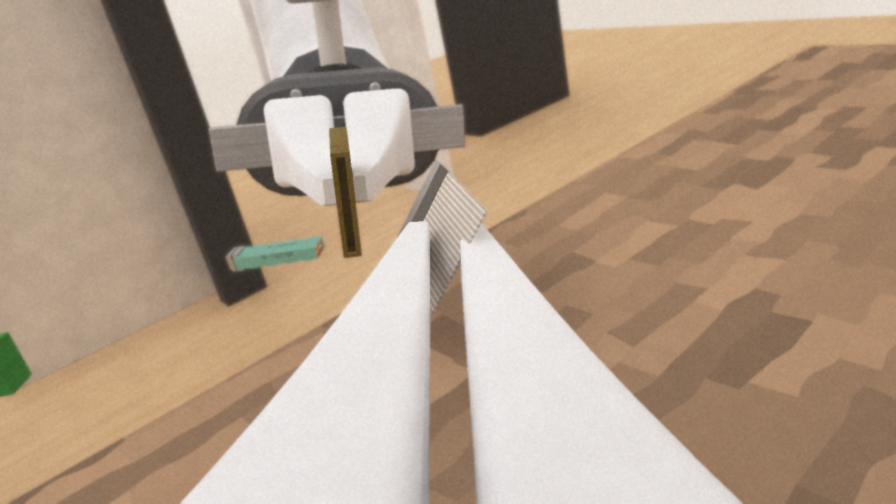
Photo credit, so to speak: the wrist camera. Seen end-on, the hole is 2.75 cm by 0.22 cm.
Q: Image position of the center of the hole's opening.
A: (346, 207)
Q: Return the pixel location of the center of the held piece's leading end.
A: (414, 204)
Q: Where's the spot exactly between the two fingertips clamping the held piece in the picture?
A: (444, 235)
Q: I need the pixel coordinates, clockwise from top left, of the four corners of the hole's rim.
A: (336, 158), (344, 157), (356, 252), (348, 253)
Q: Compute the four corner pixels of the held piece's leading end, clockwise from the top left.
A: (435, 159), (438, 161), (395, 247), (392, 246)
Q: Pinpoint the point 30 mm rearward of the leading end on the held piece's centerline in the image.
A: (450, 252)
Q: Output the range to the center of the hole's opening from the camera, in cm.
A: 17.9 cm
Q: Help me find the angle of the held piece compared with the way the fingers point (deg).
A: 17.0 degrees
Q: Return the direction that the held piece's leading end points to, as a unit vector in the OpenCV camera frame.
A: [-0.30, -0.41, 0.86]
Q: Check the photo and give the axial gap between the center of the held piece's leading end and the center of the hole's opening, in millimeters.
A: 4.8 mm
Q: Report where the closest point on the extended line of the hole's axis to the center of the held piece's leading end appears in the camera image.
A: (347, 214)
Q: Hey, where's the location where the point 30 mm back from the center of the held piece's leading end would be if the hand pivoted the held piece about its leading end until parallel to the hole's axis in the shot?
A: (431, 256)
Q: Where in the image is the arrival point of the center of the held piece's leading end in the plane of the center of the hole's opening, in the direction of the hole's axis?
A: (412, 197)
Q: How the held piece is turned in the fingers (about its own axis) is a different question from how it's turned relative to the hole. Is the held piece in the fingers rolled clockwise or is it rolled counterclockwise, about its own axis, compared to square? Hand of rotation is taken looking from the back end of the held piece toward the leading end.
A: Clockwise
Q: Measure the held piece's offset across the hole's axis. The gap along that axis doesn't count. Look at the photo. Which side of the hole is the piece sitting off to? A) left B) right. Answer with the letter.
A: B
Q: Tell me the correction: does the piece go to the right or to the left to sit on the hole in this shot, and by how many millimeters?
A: To the left, 17.9 millimeters
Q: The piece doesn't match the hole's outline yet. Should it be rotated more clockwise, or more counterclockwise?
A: It should be rotated more counterclockwise.
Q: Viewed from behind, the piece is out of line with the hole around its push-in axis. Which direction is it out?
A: Clockwise
